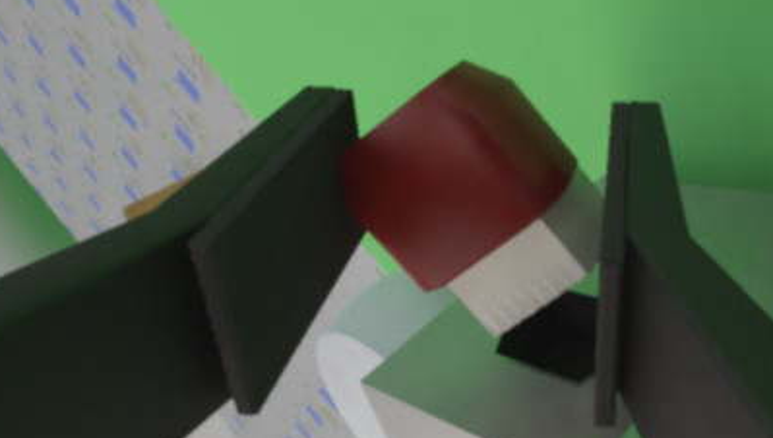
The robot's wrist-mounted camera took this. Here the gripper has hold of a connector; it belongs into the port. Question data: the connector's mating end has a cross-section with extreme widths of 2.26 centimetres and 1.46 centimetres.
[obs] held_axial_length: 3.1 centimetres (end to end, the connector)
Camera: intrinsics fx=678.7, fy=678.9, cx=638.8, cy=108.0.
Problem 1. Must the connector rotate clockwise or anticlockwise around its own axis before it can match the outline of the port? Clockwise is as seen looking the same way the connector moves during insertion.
Clockwise
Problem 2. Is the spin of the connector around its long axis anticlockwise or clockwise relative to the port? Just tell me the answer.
Anticlockwise
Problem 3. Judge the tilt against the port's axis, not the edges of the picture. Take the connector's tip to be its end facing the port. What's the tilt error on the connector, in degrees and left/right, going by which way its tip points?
21° right
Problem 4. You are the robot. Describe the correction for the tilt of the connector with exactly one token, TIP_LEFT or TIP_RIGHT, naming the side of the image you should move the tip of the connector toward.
TIP_LEFT
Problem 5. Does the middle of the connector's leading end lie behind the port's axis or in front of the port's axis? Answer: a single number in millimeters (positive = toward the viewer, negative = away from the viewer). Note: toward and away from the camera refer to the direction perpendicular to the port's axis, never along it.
0
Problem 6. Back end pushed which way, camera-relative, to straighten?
Toward the camera.
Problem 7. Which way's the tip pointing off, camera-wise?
Toward the camera.
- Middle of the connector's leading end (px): (551, 279)
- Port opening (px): (569, 330)
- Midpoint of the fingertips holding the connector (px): (487, 164)
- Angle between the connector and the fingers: 100°
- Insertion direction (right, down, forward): [0.23, 0.91, 0.35]
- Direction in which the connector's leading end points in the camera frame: [0.61, 0.77, 0.18]
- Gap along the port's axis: 9 mm
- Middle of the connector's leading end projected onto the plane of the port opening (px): (568, 330)
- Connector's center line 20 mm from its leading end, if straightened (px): (508, 153)
